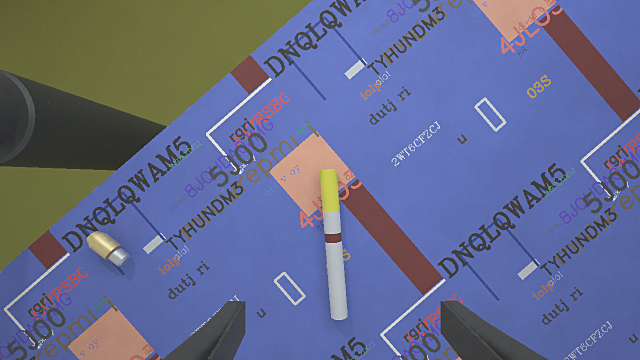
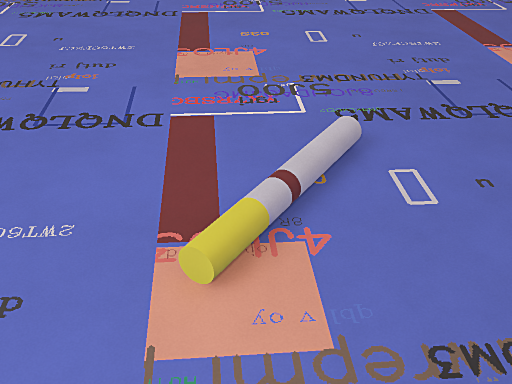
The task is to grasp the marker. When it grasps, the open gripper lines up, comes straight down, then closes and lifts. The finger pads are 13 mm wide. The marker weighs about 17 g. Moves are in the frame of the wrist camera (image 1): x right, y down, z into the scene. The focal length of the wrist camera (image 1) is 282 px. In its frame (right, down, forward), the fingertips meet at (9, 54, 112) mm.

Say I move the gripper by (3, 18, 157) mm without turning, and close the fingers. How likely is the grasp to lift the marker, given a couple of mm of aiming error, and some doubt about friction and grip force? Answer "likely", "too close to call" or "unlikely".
too close to call
